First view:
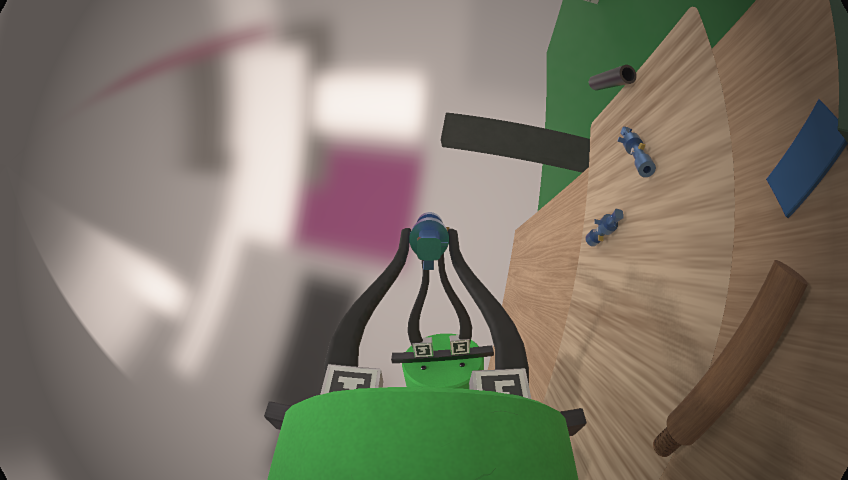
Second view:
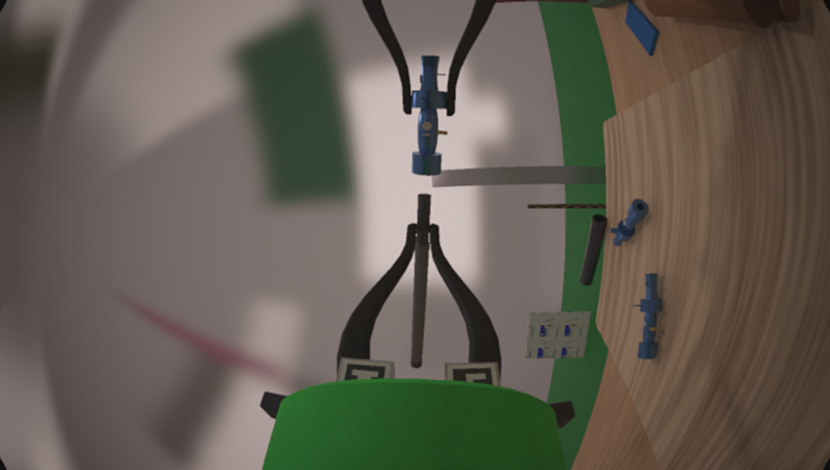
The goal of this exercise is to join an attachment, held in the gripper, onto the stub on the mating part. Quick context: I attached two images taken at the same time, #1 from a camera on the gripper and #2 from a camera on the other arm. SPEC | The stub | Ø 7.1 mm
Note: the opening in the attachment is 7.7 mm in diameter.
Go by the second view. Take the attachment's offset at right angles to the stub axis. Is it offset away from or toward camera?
Away
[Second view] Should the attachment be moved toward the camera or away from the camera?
toward the camera
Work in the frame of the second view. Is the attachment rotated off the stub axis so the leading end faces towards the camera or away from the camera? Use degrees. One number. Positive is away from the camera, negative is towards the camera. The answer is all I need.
-0.1
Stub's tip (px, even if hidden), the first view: [431, 256]
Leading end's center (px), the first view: [429, 225]
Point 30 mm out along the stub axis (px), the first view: [432, 269]
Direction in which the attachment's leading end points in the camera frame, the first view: [0.02, -0.20, 0.98]
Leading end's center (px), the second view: [426, 172]
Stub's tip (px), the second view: [424, 195]
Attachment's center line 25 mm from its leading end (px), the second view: [427, 130]
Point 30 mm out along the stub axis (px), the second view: [427, 137]
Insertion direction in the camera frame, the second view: [-0.03, 0.91, 0.42]
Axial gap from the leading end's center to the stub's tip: 0.70 cm
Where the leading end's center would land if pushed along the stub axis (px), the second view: [425, 184]
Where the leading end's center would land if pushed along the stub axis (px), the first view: [429, 223]
